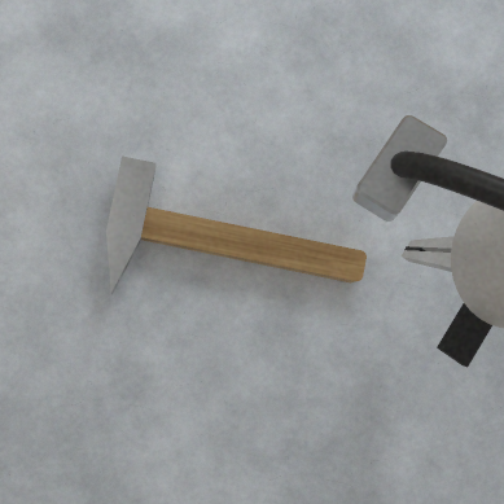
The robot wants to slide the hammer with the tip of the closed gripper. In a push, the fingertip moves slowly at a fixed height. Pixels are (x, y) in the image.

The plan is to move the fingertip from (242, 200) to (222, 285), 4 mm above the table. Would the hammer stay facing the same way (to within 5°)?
No.
